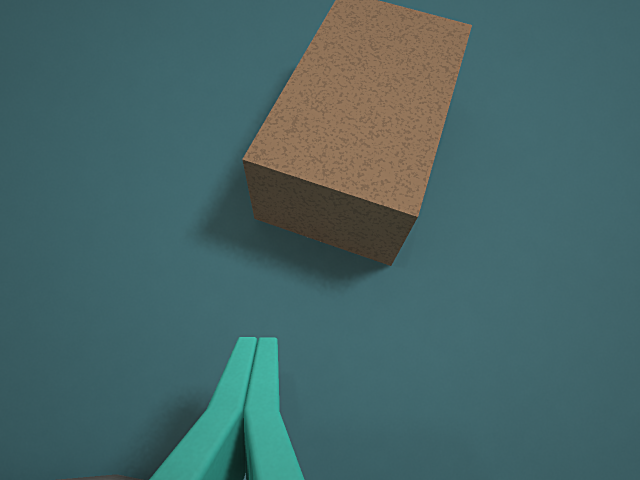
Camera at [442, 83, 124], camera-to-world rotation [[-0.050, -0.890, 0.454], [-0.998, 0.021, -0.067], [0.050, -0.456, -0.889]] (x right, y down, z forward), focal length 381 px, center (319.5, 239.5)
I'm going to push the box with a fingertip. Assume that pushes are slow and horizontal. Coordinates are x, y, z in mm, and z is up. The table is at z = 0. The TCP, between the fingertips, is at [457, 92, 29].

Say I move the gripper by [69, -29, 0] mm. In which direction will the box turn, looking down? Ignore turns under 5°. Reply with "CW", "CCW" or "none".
none

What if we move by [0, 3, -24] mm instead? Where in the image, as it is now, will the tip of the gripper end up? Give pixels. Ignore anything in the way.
[256, 382]

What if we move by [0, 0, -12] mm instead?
[262, 376]

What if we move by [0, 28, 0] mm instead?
[136, 374]

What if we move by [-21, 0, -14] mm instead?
[261, 467]
